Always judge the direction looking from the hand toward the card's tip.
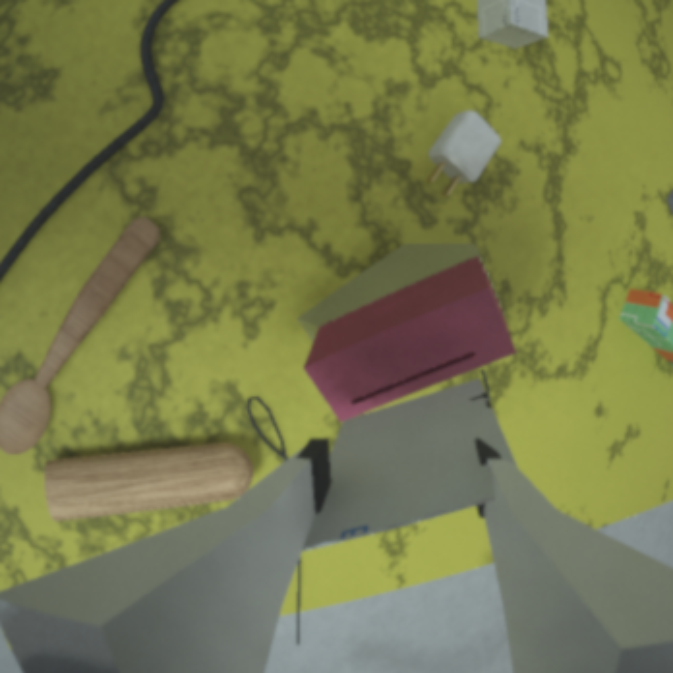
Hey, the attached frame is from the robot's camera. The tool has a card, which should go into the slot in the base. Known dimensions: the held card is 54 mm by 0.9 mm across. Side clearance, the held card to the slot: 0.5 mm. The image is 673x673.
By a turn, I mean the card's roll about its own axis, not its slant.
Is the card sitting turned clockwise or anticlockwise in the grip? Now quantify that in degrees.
anticlockwise, 18 deg
